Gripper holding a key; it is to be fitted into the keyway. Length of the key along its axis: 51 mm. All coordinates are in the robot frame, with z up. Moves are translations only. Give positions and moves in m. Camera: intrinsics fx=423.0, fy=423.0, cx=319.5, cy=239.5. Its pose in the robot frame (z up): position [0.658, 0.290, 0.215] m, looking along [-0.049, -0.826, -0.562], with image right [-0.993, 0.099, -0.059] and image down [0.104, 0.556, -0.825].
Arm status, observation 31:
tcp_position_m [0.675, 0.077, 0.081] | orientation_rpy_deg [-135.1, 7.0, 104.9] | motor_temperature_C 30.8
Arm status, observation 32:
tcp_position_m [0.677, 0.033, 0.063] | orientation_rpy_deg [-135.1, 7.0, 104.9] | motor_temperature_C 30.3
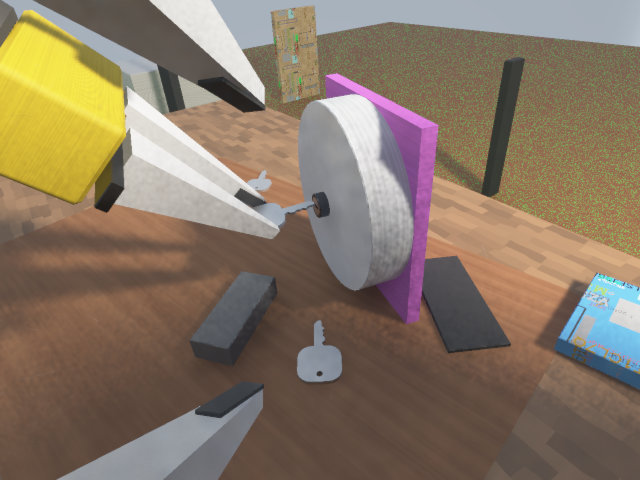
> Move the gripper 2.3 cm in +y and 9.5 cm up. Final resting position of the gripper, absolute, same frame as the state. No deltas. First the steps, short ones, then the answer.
Now at [0.677, 0.033, 0.063]
Move by [0.000, 0.023, 0.095]
x: 0.677 + 0.000 = 0.677
y: 0.033 + 0.023 = 0.056
z: 0.063 + 0.095 = 0.158
Final answer: [0.677, 0.056, 0.158]
